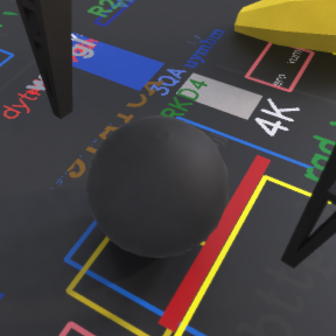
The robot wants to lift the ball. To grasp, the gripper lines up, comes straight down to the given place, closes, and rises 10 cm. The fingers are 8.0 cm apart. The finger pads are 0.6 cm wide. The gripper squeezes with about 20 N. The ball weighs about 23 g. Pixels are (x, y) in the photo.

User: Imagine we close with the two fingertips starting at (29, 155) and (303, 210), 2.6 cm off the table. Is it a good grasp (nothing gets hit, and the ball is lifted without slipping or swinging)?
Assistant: Yes.
